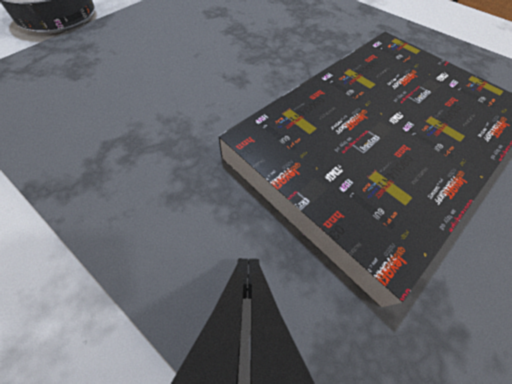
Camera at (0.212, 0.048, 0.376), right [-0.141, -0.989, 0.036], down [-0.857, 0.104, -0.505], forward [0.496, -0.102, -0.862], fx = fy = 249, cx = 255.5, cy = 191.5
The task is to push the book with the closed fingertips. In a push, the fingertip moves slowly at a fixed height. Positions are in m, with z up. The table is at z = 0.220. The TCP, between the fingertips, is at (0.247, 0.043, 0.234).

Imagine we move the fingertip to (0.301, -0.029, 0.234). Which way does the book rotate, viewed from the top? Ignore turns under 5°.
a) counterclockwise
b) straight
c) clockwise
b
